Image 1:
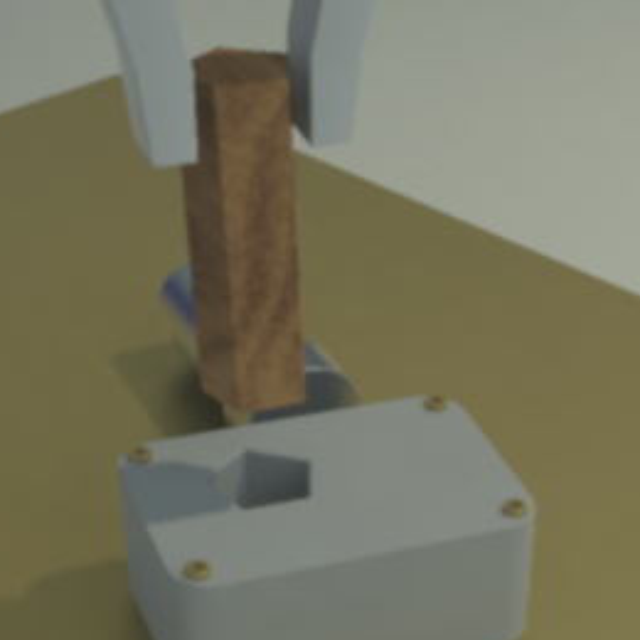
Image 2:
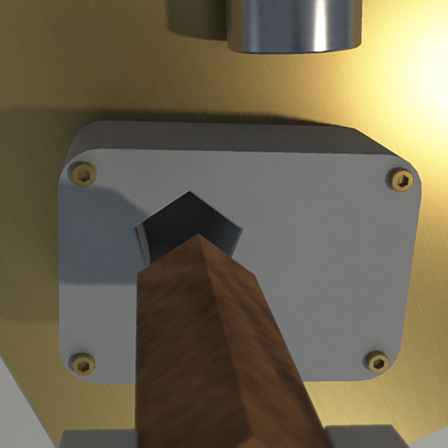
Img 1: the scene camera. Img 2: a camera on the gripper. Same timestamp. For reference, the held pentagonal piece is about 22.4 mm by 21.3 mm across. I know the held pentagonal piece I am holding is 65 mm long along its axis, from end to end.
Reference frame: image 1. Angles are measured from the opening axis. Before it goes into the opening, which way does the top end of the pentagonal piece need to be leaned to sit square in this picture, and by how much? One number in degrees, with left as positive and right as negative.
-2°
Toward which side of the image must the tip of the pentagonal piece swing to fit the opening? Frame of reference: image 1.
Left
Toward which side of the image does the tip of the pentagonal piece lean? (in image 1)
Right
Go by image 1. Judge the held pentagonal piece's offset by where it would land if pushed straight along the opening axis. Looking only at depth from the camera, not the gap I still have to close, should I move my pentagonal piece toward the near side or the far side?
Toward the far side.
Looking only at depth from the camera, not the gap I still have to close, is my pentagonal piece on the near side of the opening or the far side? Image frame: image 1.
It's on the near side.
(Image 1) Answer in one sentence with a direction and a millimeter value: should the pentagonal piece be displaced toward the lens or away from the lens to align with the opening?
It should be displaced 0.9 mm away from the lens.
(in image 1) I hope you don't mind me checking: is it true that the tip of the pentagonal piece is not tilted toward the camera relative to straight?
No
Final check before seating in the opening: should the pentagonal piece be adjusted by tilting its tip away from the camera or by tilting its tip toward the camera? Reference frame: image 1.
It should be adjusted by tilting its tip 2° away from the camera.
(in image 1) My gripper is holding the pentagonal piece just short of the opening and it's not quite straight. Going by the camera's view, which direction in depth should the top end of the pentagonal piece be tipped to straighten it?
Toward the camera
